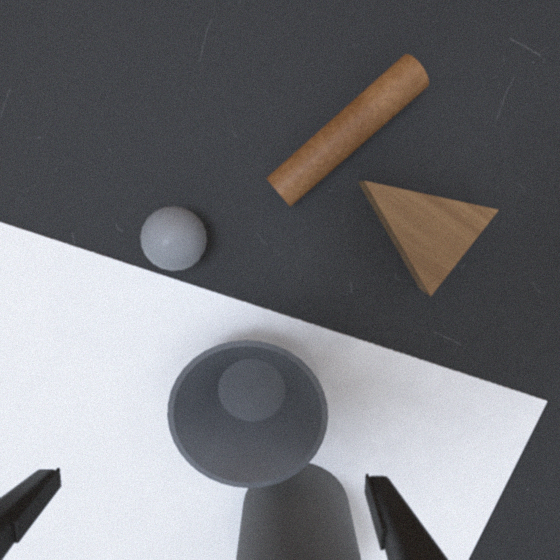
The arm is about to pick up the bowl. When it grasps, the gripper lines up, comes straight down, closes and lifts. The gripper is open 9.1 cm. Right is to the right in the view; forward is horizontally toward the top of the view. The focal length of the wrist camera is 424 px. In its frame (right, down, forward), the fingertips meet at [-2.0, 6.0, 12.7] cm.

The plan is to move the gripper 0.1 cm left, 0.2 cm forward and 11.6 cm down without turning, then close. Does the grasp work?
No.

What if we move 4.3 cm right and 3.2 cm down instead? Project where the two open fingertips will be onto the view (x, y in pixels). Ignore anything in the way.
[221, 421] and [465, 426]

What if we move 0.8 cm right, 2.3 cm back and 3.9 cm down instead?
[135, 465] and [363, 469]
